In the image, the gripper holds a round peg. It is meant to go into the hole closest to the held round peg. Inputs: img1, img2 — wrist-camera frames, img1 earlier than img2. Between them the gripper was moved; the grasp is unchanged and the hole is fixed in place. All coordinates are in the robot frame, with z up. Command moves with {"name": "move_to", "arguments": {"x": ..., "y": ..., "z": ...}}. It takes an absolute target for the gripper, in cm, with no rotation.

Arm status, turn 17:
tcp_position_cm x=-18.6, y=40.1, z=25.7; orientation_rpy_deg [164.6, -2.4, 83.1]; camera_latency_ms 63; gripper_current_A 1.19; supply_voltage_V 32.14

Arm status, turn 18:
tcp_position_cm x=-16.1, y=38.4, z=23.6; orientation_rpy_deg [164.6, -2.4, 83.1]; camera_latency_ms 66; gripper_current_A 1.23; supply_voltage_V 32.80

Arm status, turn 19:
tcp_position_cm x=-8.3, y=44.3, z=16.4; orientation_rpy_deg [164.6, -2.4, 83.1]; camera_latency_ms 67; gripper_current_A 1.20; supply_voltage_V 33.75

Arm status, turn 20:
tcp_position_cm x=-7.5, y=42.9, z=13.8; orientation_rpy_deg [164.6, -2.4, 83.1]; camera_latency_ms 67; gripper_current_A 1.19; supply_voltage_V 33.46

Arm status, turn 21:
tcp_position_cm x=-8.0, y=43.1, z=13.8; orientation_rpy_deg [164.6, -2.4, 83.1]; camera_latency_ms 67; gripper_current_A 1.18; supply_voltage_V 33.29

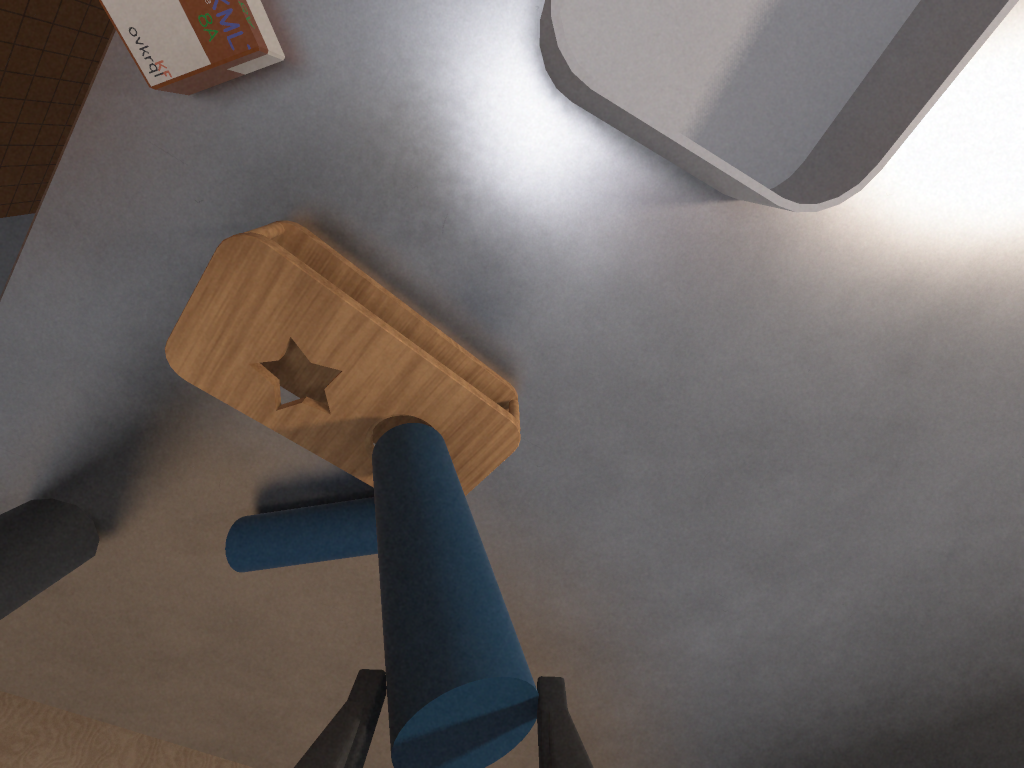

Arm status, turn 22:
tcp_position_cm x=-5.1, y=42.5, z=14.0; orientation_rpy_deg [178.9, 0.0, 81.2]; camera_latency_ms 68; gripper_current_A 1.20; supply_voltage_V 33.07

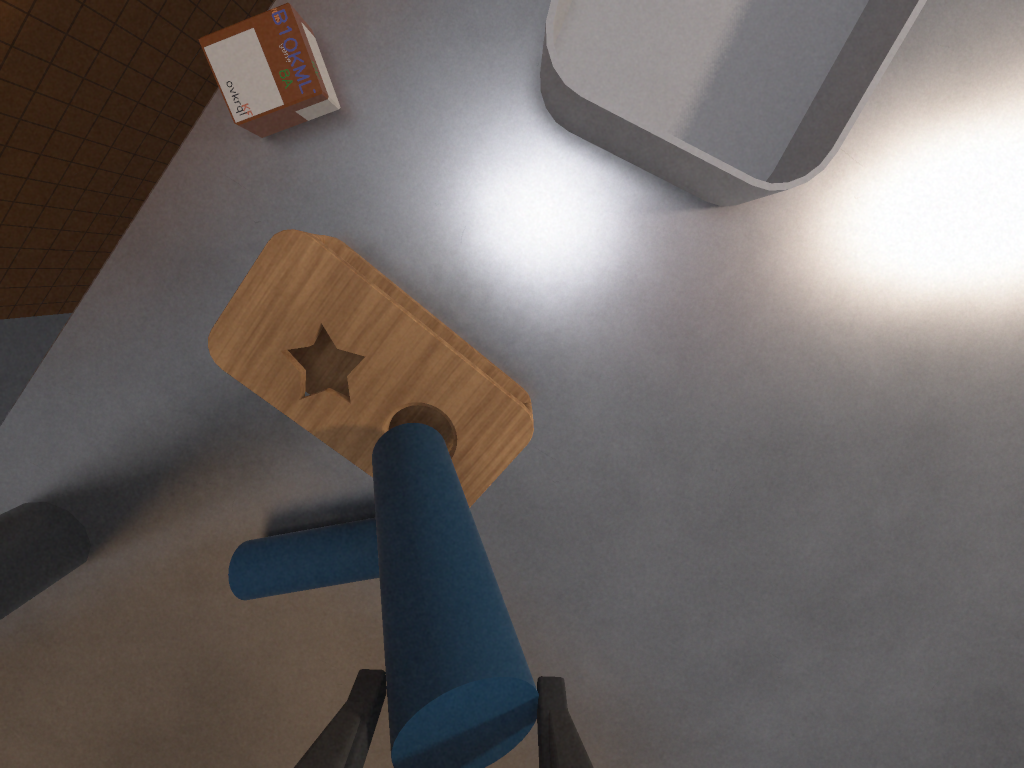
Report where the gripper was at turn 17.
x=-18.6, y=40.1, z=25.7
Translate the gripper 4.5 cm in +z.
{"name": "move_to", "arguments": {"x": -5.1, "y": 42.5, "z": 18.5}}
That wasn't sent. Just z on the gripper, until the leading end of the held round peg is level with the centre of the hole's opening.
{"name": "move_to", "arguments": {"x": -5.1, "y": 42.5, "z": 12.4}}
